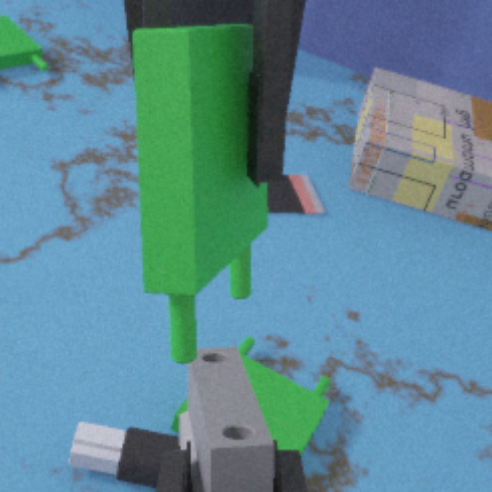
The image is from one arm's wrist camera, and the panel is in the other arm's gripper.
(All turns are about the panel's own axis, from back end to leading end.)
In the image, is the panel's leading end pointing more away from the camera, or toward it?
away

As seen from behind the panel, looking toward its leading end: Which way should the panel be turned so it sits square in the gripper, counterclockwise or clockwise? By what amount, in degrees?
counterclockwise, 25 deg

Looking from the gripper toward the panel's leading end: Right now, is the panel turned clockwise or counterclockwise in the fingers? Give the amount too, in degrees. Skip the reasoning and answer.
clockwise, 25 deg

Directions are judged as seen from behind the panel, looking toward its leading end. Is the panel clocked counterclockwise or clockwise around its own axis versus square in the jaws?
clockwise

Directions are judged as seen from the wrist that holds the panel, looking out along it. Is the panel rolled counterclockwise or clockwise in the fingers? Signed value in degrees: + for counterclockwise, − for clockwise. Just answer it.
-25
